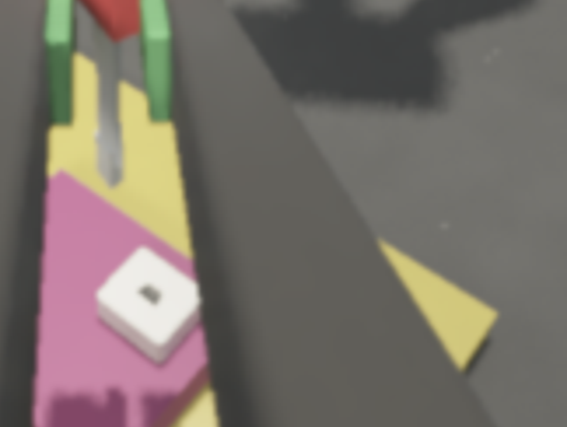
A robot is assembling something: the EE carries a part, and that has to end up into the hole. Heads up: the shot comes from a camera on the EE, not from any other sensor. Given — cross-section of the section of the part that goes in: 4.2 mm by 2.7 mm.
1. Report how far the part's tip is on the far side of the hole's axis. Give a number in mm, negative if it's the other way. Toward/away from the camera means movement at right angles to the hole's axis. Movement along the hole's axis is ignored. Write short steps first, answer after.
Tip at (111, 176), hole at (151, 293)
Gap along the axis ≈ 42.9 mm
Pushed straight in, it lands at (117, 328)
Its miss has a component of 35.1 px nearer to the camera
Scale that way ≈ 5.22 px/mm
Offset = 35.1 / 5.22 = 6.7 mm
Answer: -6.7
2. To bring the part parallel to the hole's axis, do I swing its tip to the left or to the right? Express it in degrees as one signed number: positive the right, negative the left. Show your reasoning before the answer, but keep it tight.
Tip at (111, 176)
30 mm back along its center line: (105, 30)
If it were straight, that would be at (105, 30)
The difference has a component of 0.0 px to the left
At about 8.04 px/mm, that's 0.0 / 8.04 = 0.0 mm
Its tail end leans asin(0.0 / 30) = 0° that way
Answer: 0
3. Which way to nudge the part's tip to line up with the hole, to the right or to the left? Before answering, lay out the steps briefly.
Tip at (111, 176), hole at (151, 293)
Gap along the axis ≈ 42.9 mm
Pushed straight in, it lands at (117, 328)
Its miss has a component of 34.4 px to the left
Scale that way ≈ 5.75 px/mm
Offset = 34.4 / 5.75 = 6.0 mm
Answer: right
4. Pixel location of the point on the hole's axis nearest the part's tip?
(151, 139)
